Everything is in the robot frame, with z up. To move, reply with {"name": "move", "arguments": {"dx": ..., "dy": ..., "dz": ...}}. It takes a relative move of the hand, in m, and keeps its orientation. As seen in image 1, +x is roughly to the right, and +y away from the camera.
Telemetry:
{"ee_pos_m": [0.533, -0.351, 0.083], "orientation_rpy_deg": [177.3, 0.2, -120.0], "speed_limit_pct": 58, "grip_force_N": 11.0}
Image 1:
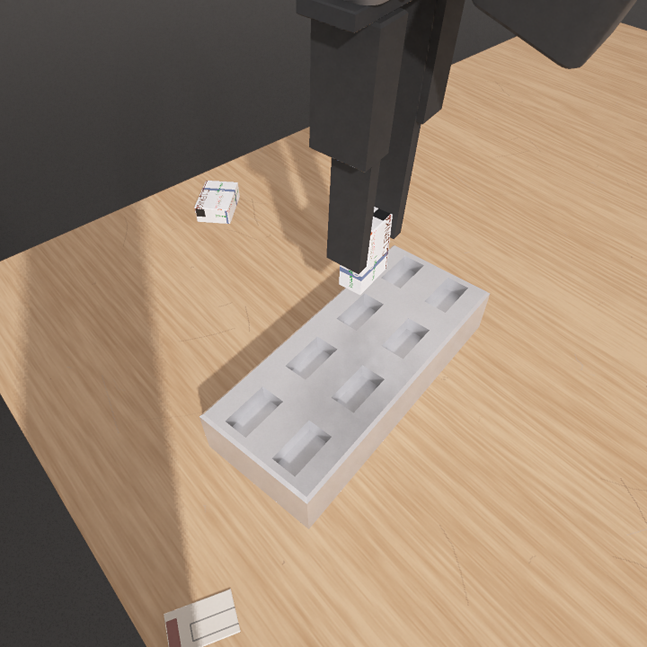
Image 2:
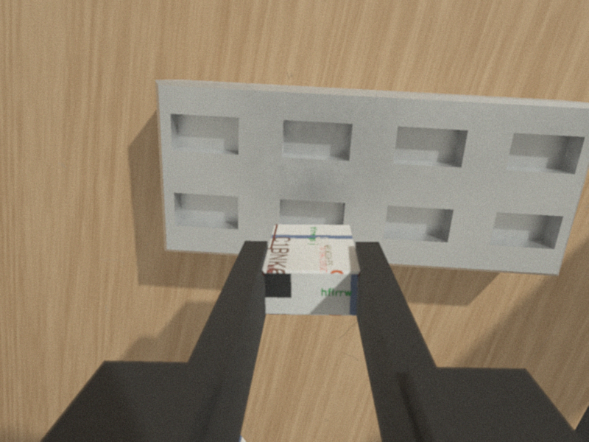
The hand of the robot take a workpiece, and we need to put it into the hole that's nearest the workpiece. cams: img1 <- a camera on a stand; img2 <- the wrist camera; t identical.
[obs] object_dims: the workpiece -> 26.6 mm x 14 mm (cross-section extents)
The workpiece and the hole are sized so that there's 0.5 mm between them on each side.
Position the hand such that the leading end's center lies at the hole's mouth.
{"name": "move", "arguments": {"dx": 0.000, "dy": 0.000, "dz": -0.029}}
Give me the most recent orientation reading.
[177.3, 0.2, -120.0]
